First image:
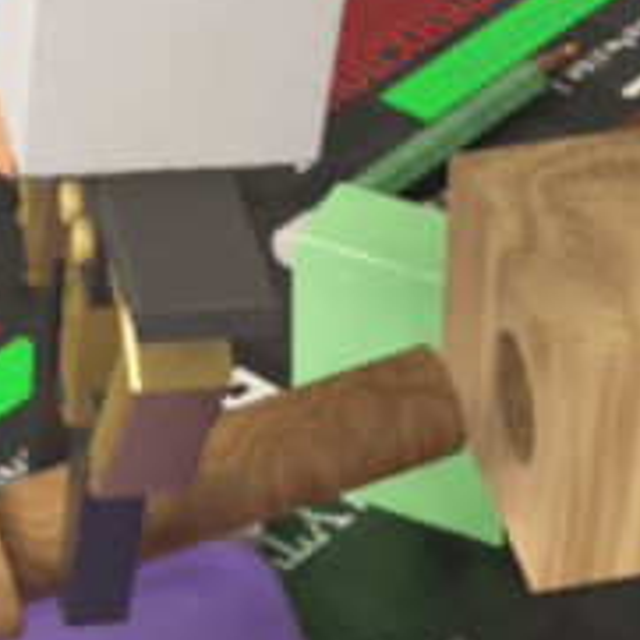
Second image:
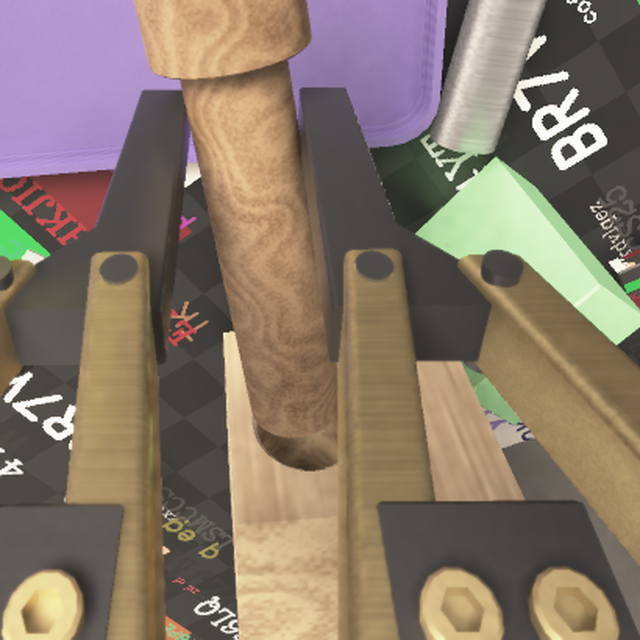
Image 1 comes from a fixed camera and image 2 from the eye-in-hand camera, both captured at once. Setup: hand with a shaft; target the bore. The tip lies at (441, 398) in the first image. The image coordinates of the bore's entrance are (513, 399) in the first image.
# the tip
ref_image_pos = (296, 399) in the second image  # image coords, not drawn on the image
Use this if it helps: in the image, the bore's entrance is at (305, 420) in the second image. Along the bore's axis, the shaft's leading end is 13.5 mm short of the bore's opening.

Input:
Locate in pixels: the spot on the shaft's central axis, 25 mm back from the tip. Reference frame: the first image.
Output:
(299, 447)

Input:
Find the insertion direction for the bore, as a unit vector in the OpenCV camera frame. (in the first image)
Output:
[0.97, -0.15, 0.19]

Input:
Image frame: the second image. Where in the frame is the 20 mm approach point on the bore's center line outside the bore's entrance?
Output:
(307, 354)

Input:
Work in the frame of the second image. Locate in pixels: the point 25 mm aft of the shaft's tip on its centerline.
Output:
(277, 300)

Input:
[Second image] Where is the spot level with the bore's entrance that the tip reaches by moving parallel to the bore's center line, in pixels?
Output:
(295, 443)

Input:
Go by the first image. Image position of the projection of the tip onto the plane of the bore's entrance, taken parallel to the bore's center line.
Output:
(520, 386)

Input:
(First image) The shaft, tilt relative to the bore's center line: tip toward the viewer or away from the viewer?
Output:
Away

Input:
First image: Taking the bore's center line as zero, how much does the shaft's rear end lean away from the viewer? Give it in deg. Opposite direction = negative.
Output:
-3

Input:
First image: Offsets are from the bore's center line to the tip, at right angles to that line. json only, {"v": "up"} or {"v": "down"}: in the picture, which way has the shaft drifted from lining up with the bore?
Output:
{"v": "up"}

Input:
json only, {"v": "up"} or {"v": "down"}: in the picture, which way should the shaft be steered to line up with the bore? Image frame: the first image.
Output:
{"v": "down"}

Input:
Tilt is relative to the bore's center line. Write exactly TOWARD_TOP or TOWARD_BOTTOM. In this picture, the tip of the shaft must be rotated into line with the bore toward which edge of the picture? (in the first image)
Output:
TOWARD_BOTTOM

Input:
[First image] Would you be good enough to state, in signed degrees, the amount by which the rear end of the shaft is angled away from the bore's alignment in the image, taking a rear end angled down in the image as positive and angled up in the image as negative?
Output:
+10°

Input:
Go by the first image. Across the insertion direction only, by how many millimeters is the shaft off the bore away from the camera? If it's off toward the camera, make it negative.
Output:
-6.0 mm

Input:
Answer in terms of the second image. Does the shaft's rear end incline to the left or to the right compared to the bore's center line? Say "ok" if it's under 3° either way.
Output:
Left

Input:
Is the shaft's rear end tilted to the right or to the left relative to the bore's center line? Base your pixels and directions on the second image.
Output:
Left
